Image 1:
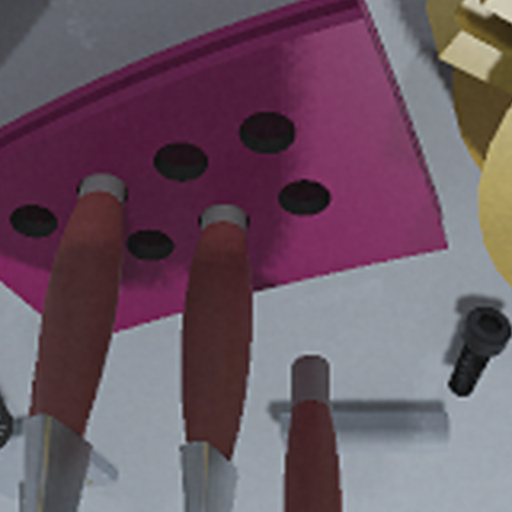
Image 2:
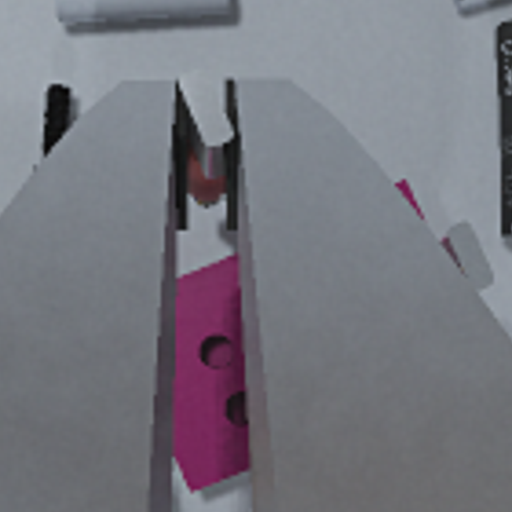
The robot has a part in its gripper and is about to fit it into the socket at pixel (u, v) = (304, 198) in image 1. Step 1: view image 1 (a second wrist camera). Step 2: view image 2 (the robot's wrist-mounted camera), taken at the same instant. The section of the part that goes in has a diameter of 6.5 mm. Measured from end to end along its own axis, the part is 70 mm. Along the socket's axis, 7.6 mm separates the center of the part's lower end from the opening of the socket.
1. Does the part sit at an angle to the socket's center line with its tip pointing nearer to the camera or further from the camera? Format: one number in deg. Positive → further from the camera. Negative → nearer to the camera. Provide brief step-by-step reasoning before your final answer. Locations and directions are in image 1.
If it were straight, the part would be seen about 57° from end-on
It's seen about 57° from end-on
Its back end leans 57 - 57 = 0°
Answer: 0

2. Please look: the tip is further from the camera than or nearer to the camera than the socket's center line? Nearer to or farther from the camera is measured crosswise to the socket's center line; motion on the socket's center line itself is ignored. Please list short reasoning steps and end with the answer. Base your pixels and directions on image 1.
Tip at [310, 364], socket at [304, 198]
Gap along the axis ≈ 7.6 mm
Pushed straight in, it lands at [309, 329]
Its miss has a component of 130.2 px further from the camera
Scale that way ≈ 3.96 px/mm
Offset = 130.2 / 3.96 = 32.9 mm
Answer: further
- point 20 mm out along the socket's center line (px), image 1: [306, 306]
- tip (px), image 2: [207, 192]
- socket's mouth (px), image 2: [216, 351]
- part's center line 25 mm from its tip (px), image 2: [206, 170]
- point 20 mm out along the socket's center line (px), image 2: [217, 356]
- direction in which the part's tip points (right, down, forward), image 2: [-0.01, 0.29, 0.96]
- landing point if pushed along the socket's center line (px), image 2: [207, 197]

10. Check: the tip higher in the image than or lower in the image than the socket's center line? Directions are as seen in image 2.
higher

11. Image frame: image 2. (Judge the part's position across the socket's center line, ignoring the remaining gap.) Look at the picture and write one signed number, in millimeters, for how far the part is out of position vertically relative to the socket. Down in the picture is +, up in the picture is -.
-32.8 mm

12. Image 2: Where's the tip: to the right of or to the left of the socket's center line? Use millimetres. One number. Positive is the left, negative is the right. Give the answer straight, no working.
2.1
